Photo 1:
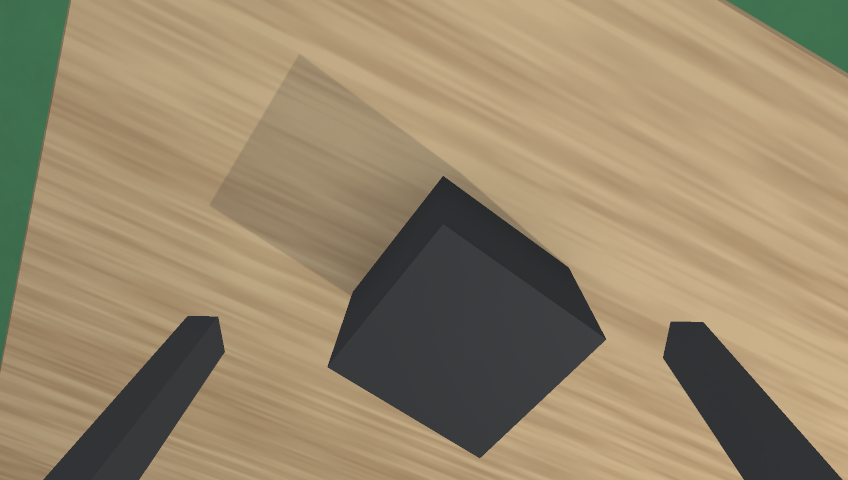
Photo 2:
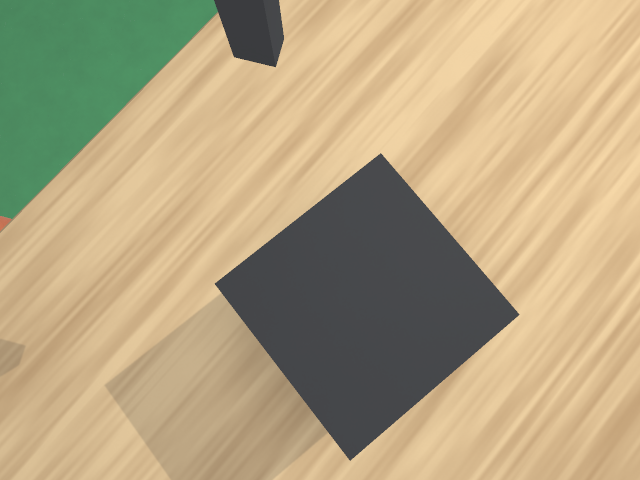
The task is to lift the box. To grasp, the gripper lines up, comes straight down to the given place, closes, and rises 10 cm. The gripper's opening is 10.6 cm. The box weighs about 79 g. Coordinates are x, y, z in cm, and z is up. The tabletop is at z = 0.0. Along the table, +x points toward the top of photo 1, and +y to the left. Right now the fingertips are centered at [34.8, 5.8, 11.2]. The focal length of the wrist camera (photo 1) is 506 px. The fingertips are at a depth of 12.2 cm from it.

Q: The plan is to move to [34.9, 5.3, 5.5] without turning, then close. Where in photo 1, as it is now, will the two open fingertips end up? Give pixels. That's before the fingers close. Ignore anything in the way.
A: [300, 236] and [610, 238]

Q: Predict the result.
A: It slips out as the fingers close.

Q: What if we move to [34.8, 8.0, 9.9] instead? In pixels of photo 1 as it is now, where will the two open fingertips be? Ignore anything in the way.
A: [162, 302] and [558, 306]

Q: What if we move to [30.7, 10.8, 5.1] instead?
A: [174, 332] and [447, 335]
